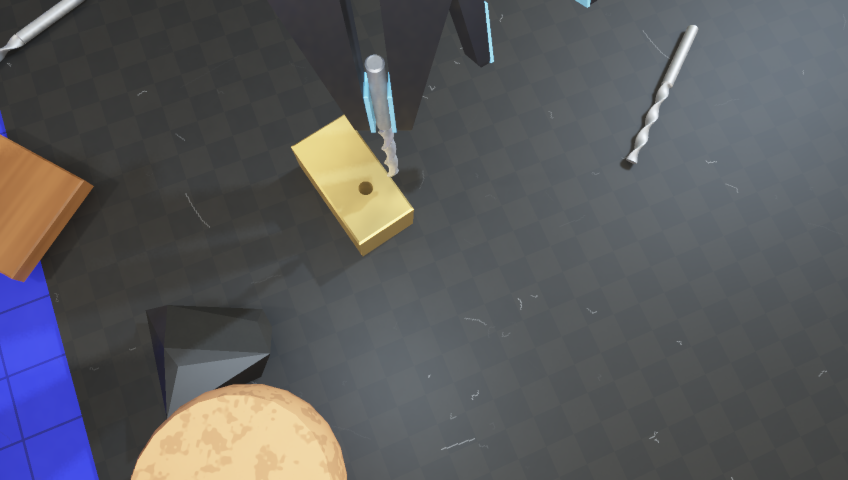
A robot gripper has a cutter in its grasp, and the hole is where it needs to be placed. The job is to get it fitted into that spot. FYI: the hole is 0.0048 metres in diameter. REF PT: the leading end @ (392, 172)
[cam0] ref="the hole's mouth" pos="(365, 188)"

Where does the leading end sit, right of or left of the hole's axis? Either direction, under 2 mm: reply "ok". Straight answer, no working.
right

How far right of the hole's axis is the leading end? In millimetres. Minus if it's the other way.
9.2

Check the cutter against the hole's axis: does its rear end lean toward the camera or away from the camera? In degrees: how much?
away, 1 deg

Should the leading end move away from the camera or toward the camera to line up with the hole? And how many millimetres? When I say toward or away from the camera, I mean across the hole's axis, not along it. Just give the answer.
toward, 1.4 mm

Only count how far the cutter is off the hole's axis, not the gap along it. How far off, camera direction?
1.4 mm too far from the camera.

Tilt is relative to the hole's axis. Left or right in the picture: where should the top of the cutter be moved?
Right

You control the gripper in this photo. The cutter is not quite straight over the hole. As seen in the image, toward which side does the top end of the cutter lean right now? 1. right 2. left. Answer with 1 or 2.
2
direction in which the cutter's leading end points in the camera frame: [0.00, 0.24, 0.97]
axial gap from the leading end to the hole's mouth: 7.8 mm
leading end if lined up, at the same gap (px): (364, 180)
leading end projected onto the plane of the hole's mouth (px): (393, 181)
